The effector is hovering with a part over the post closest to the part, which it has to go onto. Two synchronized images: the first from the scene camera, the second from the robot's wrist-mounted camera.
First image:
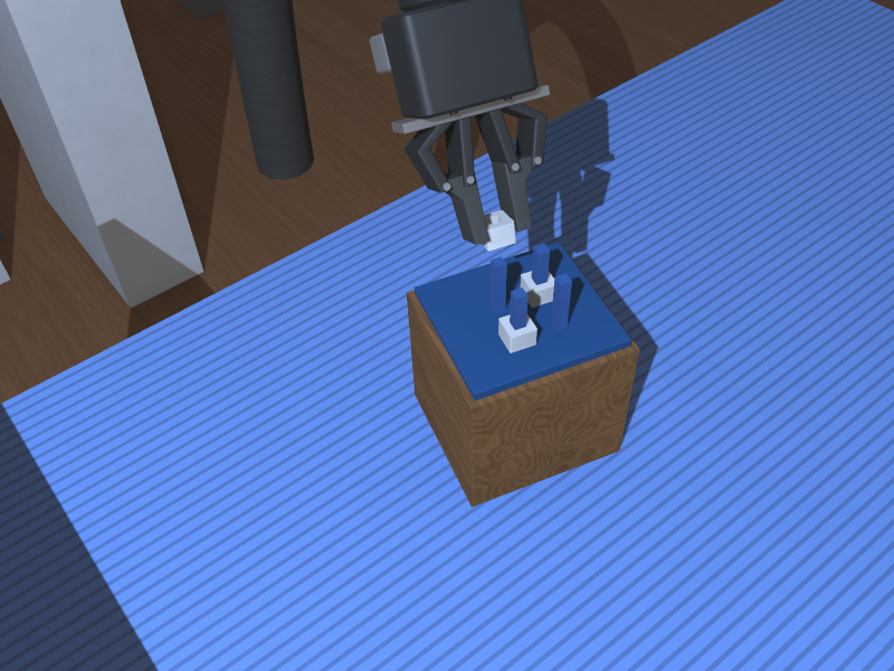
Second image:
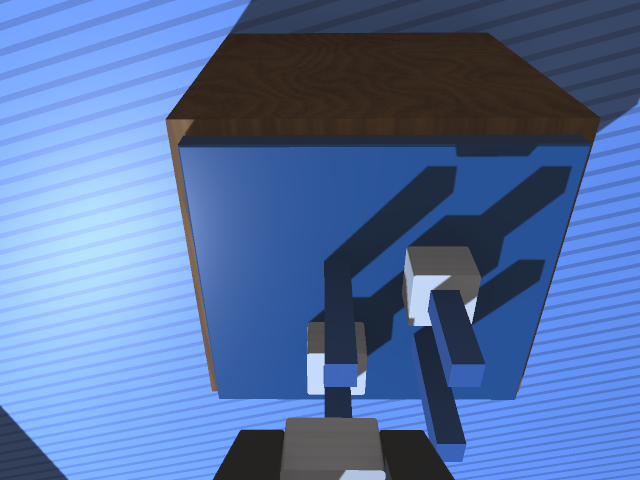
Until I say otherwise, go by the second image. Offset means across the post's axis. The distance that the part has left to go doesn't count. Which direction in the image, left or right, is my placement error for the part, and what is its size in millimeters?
Left, 2.7 mm
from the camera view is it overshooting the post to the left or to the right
to the left
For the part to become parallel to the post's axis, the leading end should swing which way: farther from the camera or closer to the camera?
Closer
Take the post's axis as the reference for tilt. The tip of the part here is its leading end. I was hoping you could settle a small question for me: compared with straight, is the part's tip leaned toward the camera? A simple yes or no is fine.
No
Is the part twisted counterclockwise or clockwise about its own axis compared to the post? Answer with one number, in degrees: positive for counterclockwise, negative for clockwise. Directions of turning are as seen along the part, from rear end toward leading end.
0
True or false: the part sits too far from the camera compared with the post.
True
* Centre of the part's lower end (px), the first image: (496, 241)
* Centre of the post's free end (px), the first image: (498, 262)
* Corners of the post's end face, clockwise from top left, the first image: (490, 259), (501, 256), (506, 264), (495, 267)
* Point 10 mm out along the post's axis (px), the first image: (498, 250)
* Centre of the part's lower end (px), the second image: (331, 454)
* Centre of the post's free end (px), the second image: (341, 375)
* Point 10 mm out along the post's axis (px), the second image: (342, 409)
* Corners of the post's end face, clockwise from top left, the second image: (324, 364), (357, 364), (356, 386), (324, 386)
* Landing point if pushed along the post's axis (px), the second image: (330, 379)
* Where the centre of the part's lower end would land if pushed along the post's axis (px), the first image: (495, 264)
